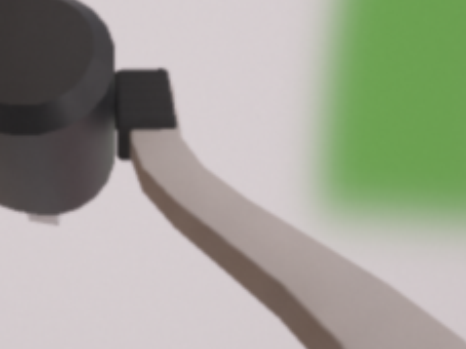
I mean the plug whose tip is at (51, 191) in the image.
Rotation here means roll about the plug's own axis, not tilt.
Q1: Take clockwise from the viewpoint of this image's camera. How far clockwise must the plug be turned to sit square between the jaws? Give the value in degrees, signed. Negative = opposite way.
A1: -11
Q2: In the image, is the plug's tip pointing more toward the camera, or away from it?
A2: away
